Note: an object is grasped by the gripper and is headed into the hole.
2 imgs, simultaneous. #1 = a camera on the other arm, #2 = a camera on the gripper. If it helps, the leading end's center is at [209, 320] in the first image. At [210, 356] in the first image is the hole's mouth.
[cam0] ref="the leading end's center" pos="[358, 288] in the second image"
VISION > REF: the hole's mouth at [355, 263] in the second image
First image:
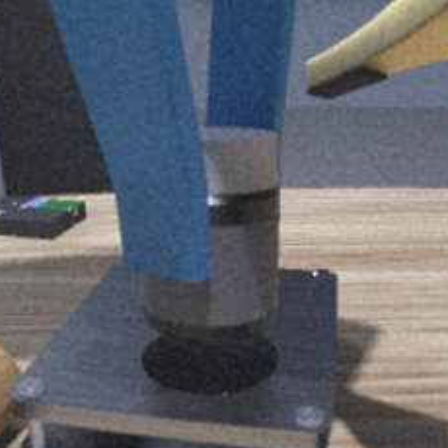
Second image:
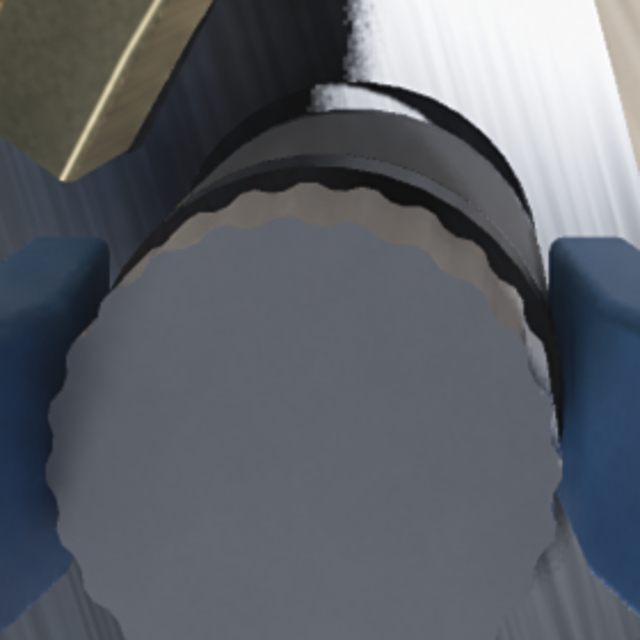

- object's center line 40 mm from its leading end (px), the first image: [208, 166]
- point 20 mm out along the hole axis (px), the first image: [208, 288]
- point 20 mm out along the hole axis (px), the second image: [359, 310]
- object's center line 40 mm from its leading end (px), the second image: [313, 429]
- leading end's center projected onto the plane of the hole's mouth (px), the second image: [356, 264]
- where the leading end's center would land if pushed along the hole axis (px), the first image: [209, 356]
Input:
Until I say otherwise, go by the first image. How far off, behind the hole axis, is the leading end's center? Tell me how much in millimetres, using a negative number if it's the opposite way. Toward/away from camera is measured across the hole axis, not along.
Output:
0
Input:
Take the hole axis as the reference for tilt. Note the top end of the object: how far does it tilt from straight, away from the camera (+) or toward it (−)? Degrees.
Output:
5°
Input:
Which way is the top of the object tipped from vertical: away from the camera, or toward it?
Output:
away
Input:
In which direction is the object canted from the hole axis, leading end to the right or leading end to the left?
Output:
left
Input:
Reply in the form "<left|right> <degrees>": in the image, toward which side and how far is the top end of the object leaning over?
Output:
right 2
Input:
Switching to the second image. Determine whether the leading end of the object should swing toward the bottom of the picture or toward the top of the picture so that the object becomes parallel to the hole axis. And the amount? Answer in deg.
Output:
down, 1 degree
